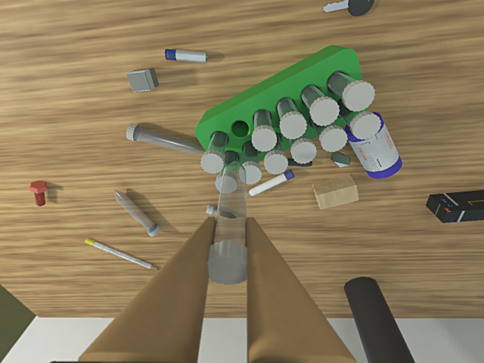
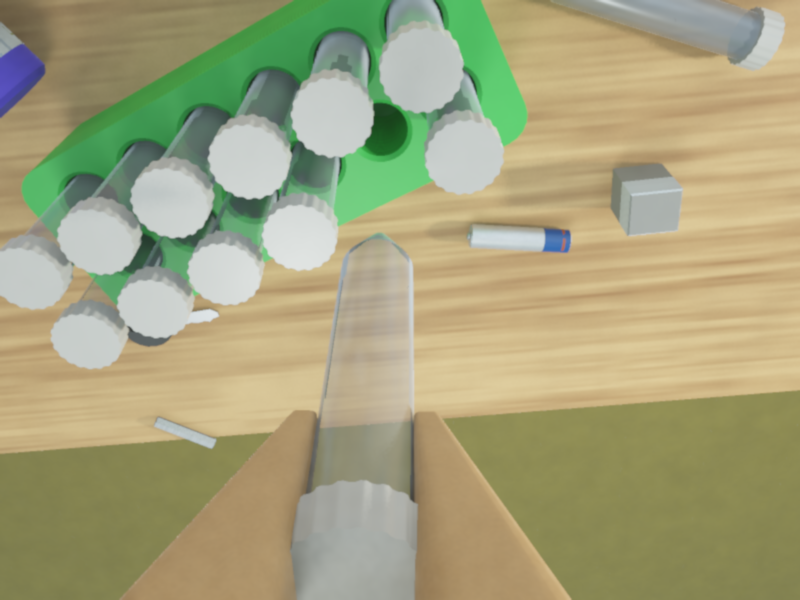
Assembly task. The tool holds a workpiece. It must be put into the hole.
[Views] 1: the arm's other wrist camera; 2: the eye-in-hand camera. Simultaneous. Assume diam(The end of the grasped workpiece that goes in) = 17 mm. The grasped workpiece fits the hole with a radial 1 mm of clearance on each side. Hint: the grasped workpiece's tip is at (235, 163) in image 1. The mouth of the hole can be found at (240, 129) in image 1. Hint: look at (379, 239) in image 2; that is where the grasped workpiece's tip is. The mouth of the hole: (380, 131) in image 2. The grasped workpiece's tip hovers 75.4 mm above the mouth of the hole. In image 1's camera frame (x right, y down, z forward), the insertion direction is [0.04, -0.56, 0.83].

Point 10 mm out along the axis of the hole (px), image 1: (239, 133)
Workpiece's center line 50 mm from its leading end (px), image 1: (232, 202)
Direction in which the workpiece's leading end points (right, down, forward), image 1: [0.01, -0.55, 0.83]
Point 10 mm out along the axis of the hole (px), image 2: (380, 142)
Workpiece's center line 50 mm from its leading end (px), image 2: (370, 363)
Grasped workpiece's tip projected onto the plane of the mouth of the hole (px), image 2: (380, 134)
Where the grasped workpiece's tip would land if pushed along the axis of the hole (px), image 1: (240, 128)
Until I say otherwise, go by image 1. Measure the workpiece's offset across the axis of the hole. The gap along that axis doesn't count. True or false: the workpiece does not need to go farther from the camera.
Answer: False
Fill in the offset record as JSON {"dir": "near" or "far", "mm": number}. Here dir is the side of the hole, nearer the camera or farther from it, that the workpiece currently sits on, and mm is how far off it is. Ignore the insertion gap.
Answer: {"dir": "near", "mm": 1.2}
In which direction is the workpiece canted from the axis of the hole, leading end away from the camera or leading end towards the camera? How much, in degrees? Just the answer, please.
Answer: Away, 0.7°
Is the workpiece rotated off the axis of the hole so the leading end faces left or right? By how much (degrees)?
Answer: Left, 1.7°
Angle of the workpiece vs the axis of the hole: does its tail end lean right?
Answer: Yes
